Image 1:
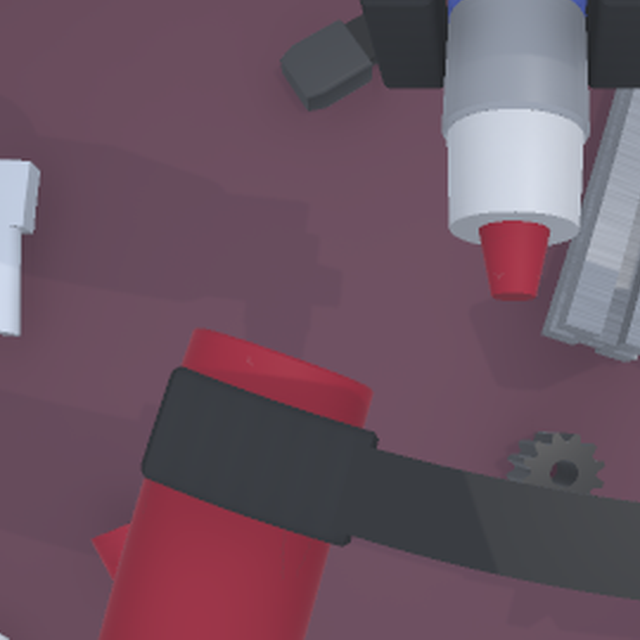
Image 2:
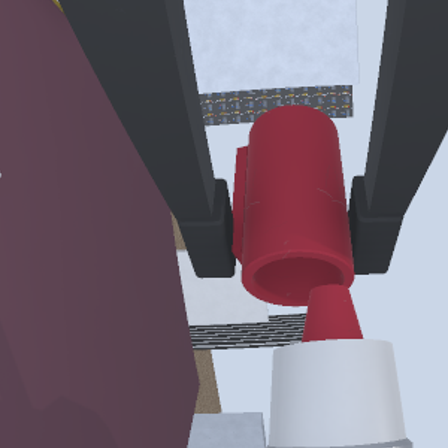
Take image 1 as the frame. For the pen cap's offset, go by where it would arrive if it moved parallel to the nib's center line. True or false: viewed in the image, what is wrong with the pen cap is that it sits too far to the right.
False
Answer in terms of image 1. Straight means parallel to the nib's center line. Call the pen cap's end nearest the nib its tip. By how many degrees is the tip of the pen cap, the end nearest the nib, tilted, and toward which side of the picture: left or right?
12° to the right
